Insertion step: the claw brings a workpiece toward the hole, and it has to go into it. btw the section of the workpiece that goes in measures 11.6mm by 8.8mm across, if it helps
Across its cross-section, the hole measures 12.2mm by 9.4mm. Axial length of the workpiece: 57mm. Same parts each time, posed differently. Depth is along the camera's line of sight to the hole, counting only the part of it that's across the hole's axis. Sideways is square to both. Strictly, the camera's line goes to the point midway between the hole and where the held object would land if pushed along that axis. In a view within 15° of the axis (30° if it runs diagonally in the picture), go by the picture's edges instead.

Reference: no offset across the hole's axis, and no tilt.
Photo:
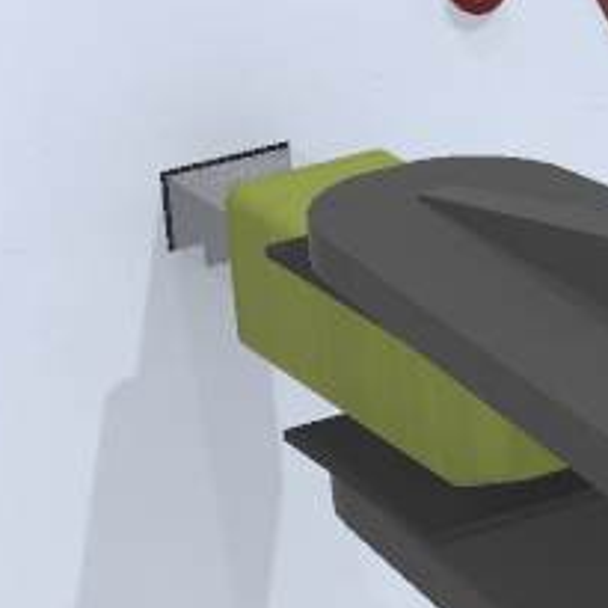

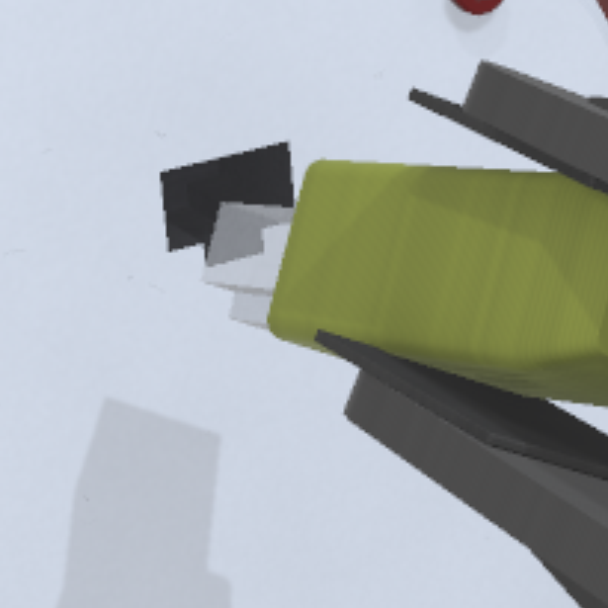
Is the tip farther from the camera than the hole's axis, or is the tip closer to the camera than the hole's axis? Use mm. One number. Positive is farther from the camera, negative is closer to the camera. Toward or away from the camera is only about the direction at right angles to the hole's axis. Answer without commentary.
-3.2

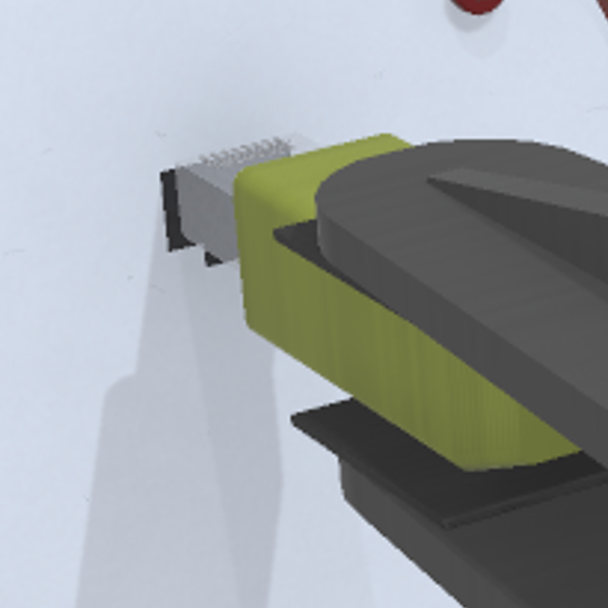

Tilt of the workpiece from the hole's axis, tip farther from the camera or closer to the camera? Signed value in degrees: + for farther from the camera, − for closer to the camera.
0

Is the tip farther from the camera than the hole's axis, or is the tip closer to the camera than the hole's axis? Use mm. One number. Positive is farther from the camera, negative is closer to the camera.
-0.7

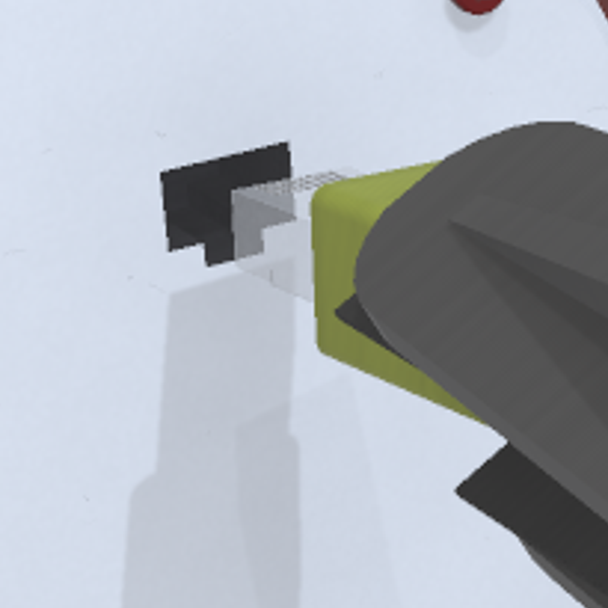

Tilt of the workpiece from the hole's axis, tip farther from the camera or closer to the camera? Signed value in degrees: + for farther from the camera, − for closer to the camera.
-3

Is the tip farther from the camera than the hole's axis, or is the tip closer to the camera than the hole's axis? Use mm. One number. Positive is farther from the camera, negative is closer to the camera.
1.5

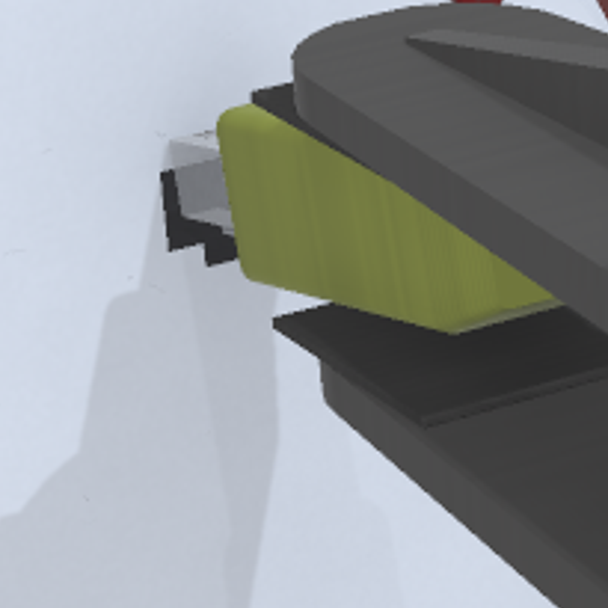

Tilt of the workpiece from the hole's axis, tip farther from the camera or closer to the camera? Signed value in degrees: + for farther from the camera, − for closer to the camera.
8

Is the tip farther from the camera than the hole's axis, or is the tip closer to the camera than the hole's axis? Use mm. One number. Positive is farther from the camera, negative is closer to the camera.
-1.5

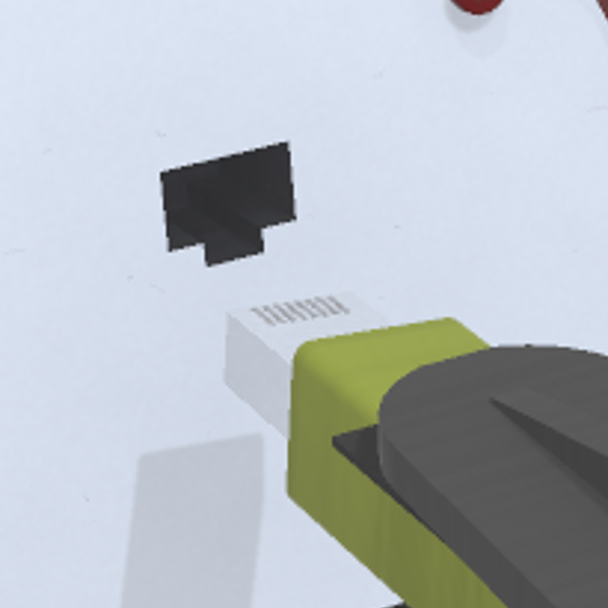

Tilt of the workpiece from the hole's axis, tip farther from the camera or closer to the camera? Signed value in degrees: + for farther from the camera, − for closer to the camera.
-3

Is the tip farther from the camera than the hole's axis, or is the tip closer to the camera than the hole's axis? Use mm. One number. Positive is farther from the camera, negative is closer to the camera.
5.1

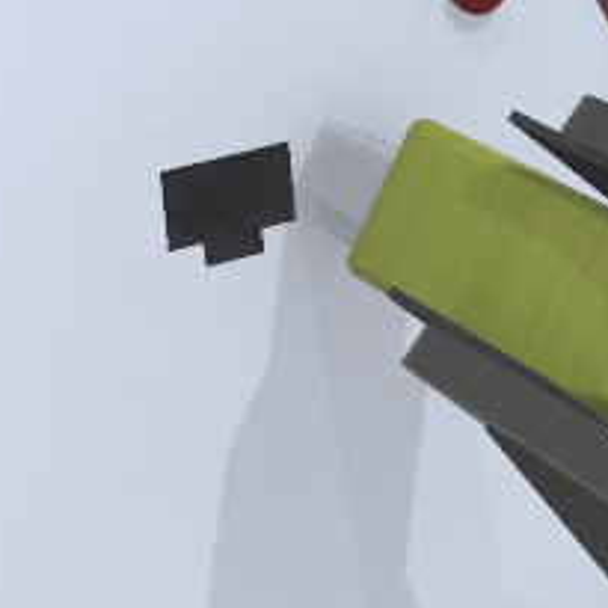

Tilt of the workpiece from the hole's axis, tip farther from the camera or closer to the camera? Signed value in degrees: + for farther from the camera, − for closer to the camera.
0

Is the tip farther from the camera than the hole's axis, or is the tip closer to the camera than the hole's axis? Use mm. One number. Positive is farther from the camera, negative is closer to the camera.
10.2

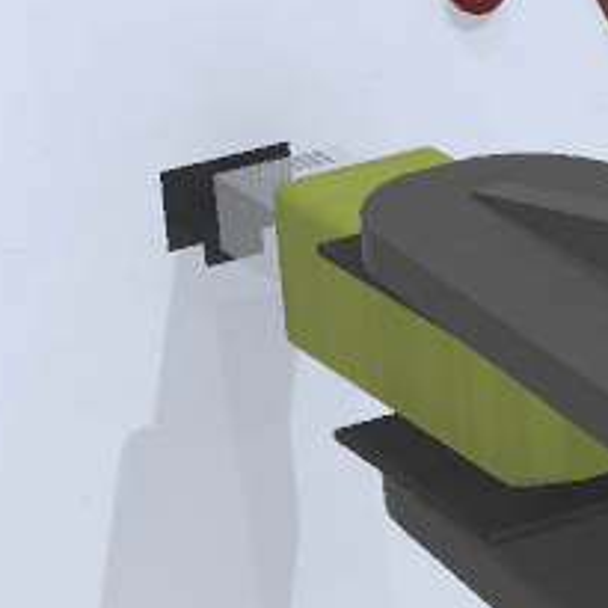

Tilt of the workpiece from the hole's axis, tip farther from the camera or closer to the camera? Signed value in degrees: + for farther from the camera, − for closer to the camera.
0

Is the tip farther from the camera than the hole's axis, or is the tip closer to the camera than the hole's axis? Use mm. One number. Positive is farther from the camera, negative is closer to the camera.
1.4
